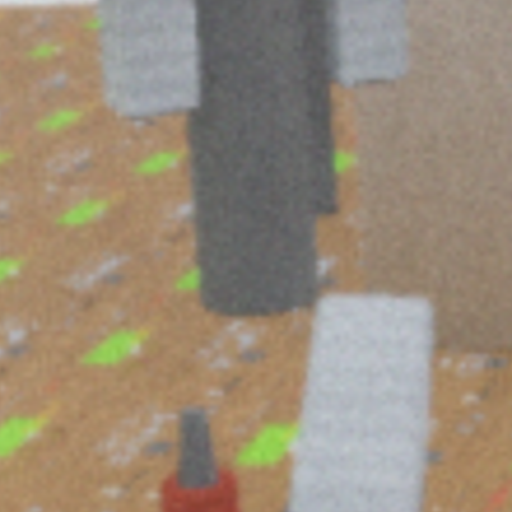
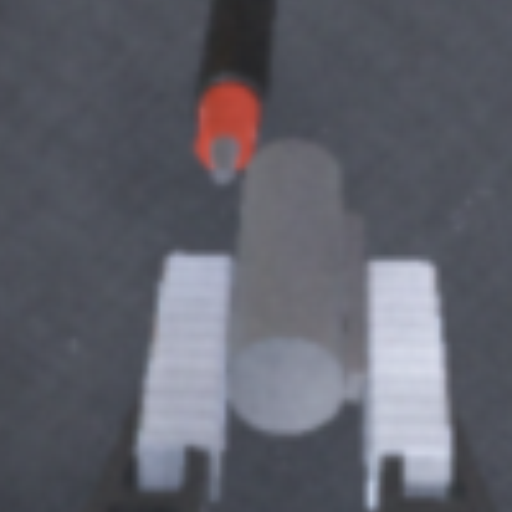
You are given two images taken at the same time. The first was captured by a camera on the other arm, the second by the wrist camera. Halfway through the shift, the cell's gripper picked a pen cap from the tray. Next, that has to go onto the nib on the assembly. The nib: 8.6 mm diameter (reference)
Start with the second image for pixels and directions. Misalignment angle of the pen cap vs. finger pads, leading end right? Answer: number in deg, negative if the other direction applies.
0
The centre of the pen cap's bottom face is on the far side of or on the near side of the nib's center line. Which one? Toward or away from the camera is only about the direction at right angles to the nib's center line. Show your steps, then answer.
The second image: leading end at (292, 180), nib at (221, 175)
The first image: leading end at (260, 299), nib at (192, 410)
Let g be the gap along the axis, d the offset away from the second image's camera, and s the offset to the right in the second image
s ≈ 9.4 mm
In the second image it looks -0.6 mm out along the axis: 0.52 g + 0.85 d - 0.04 s = -0.6
In the first image it looks 10.5 mm out along the axis: 0.95 g - 0.32 d + 0.08 s = 10.5
Solving: g = 8.4 mm, d = -5.4 mm
Final answer: Near side
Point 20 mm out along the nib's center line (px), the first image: (177, 216)
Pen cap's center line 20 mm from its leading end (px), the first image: (246, 109)
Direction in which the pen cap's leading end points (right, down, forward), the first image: [0.06, 0.99, 0.15]
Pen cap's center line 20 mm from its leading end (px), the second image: (289, 269)
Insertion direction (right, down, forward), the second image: [0.01, -0.44, 0.90]
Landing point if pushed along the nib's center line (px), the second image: (294, 147)
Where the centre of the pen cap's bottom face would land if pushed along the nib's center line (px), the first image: (266, 378)
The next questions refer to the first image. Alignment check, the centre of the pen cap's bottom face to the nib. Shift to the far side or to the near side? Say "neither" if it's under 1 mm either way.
Near side
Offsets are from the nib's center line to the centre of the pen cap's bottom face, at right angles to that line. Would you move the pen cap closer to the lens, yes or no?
Yes
